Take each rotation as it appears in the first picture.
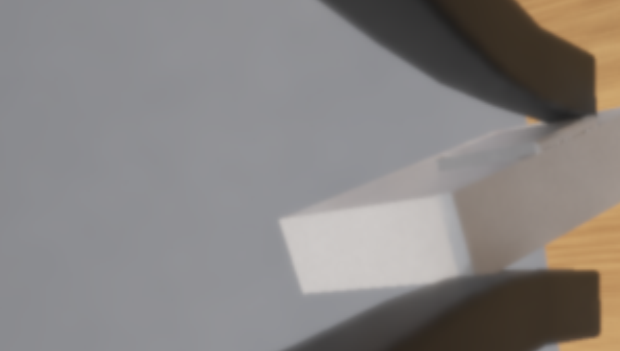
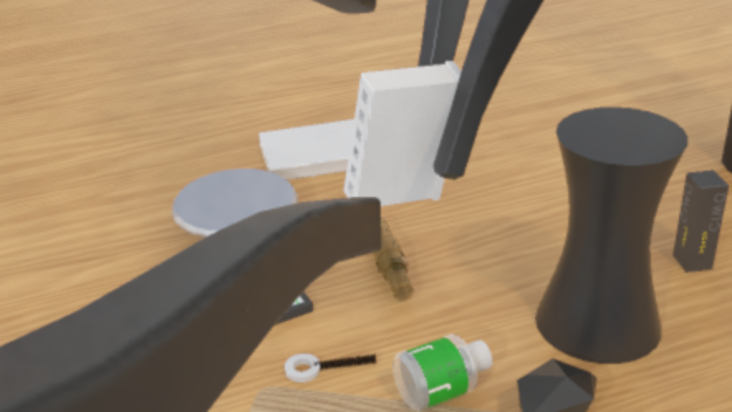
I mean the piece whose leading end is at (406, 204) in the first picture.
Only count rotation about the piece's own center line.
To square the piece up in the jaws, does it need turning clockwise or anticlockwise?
clockwise
